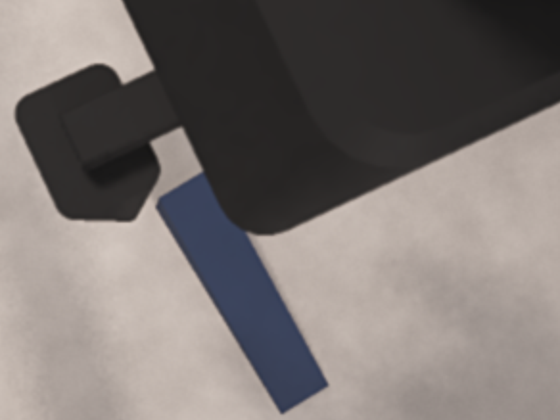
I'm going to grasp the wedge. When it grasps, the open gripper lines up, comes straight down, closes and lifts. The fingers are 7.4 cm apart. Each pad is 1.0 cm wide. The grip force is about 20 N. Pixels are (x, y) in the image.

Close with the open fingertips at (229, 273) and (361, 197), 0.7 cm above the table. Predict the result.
A finger hits the wedge on the way in.
